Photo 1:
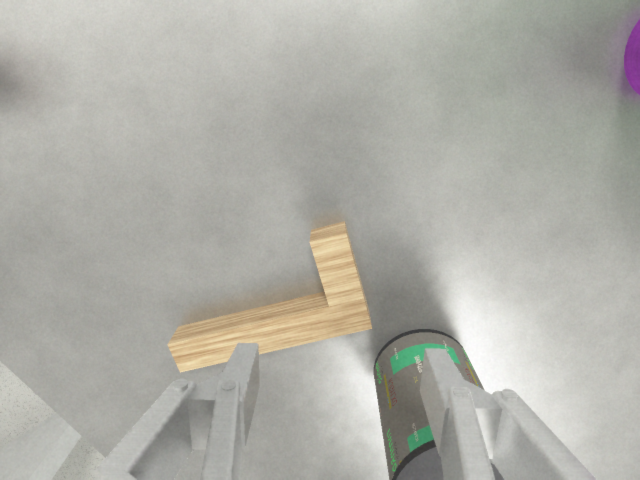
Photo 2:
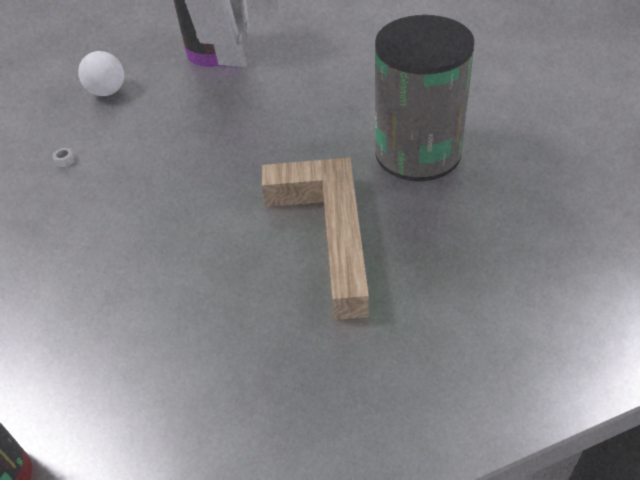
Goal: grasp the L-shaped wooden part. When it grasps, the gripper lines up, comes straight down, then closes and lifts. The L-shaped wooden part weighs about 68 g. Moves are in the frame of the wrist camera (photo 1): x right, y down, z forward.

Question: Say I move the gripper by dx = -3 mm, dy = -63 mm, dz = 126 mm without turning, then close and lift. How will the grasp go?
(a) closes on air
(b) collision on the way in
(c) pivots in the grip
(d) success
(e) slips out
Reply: e

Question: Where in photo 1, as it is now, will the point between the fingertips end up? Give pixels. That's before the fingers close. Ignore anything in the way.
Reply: [327, 218]

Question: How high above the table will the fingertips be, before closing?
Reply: 10 mm
